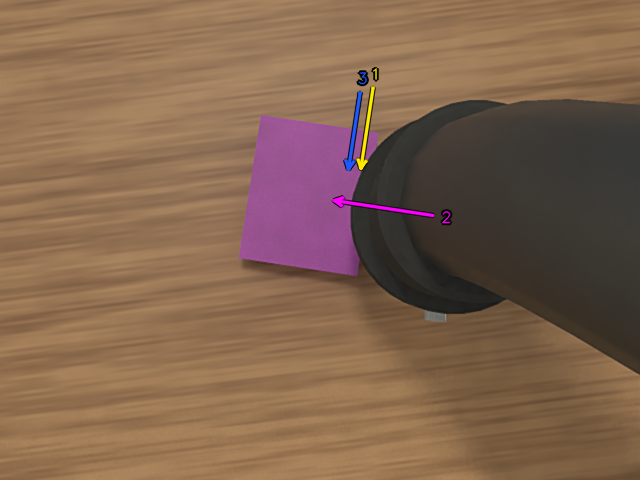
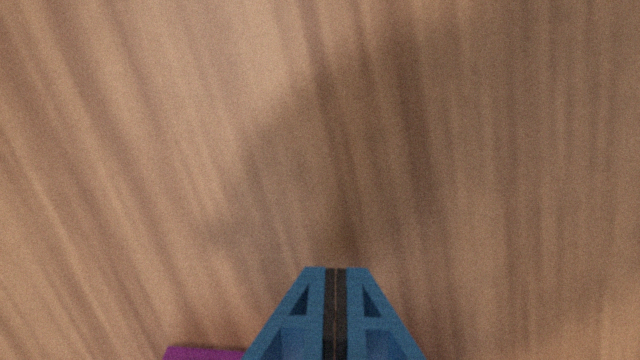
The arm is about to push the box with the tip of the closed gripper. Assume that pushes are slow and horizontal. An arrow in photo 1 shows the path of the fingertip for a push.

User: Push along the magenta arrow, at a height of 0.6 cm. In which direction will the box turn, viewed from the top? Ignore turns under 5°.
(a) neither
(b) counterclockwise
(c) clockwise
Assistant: a
